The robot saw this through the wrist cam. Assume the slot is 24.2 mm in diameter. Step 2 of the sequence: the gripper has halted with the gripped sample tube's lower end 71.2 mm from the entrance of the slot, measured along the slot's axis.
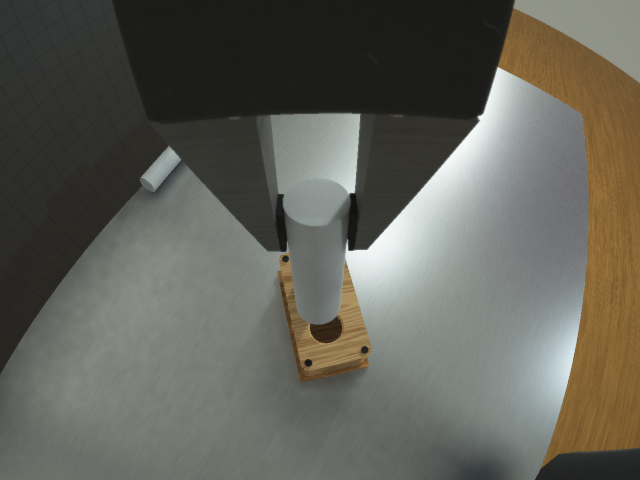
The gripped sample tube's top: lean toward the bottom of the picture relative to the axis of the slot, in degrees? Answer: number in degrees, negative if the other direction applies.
-8
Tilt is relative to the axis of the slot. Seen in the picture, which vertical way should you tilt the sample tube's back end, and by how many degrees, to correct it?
Down, 8°
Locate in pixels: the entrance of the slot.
(326, 327)
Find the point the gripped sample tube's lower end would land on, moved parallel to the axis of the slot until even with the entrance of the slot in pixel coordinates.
(315, 335)
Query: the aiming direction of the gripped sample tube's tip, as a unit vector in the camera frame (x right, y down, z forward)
[0.00, 0.61, 0.79]
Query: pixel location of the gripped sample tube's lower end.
(318, 305)
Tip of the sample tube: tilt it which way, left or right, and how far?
2° to the left
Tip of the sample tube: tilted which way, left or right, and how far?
2° to the right
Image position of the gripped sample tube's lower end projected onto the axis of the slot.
(333, 294)
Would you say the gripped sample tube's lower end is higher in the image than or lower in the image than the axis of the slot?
lower
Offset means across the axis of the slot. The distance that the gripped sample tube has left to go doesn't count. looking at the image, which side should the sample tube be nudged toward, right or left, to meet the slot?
right
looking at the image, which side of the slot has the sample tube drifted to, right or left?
left
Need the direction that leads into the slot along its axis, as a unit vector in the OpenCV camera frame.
[-0.04, 0.49, 0.87]
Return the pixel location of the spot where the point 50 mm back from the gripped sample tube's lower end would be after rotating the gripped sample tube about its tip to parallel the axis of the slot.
(322, 266)
